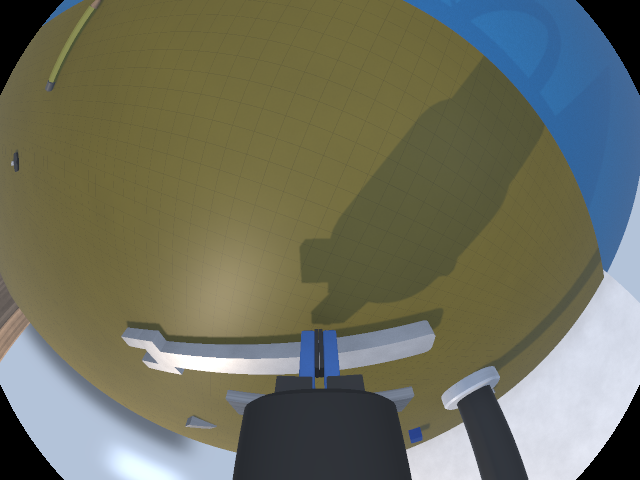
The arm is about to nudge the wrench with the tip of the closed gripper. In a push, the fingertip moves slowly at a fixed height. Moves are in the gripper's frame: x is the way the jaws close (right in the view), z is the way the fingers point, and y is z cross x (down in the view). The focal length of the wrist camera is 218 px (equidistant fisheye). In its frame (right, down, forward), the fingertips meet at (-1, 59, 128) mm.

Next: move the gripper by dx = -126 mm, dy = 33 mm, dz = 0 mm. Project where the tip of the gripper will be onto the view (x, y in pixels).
(172, 346)

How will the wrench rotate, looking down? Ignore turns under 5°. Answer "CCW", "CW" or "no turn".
no turn
